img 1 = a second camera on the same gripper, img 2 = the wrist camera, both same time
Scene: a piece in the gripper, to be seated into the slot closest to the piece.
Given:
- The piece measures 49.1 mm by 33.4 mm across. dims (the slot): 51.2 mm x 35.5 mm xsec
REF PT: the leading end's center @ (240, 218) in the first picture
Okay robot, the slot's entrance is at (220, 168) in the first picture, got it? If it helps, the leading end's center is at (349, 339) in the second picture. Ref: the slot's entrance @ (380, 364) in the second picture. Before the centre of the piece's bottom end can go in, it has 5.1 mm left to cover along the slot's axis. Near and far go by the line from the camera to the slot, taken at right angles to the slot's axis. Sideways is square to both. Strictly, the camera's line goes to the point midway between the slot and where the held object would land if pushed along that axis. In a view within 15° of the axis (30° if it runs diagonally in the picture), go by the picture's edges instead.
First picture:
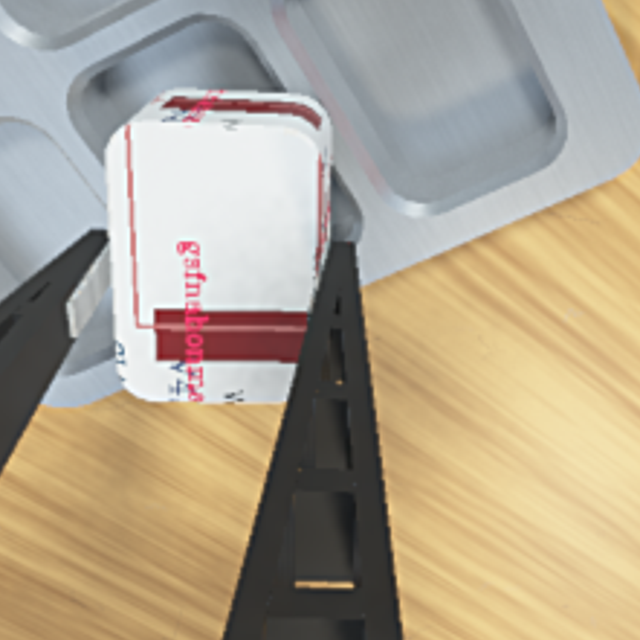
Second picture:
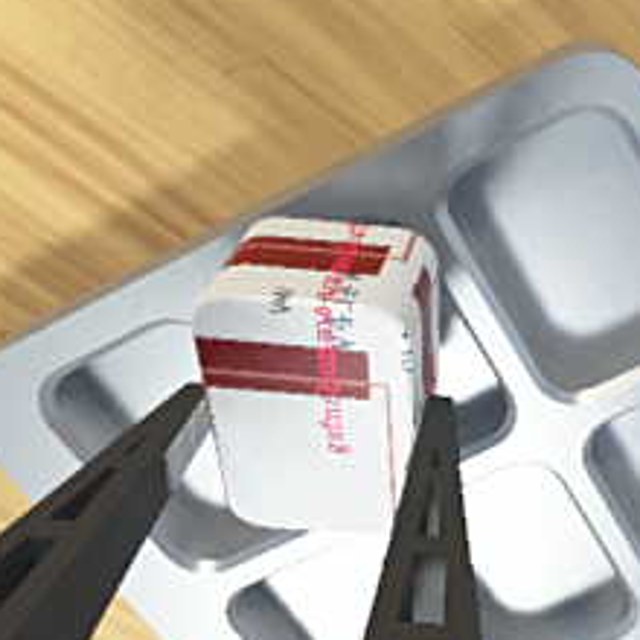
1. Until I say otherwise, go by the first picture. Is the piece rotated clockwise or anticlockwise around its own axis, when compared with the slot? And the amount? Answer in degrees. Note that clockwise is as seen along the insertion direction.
31° clockwise
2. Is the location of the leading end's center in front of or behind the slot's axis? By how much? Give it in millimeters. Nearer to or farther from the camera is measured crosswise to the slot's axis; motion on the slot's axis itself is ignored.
4.7 mm behind
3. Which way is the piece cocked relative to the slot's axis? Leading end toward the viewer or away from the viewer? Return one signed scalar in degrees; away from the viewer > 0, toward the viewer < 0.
11
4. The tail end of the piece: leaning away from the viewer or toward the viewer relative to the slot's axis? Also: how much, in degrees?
11° toward
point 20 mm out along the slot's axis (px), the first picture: (190, 220)
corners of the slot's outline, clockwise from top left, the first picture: (59, 94), (223, 10), (367, 236), (217, 303)
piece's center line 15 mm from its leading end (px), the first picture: (227, 247)
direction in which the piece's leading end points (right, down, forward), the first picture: [-0.11, -0.30, 0.95]
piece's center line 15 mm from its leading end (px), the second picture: (327, 389)
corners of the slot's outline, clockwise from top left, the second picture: (224, 295), (389, 211), (522, 426), (371, 496)
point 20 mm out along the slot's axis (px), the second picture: (363, 416)
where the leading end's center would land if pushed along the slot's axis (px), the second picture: (354, 327)
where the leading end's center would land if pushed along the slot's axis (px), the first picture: (246, 205)
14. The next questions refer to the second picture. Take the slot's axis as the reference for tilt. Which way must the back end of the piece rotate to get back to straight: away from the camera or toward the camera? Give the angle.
Toward the camera, 11°
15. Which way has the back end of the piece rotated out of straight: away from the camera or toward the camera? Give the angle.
Away from the camera, 11°
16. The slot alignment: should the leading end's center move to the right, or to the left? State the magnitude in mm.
6.9 mm right
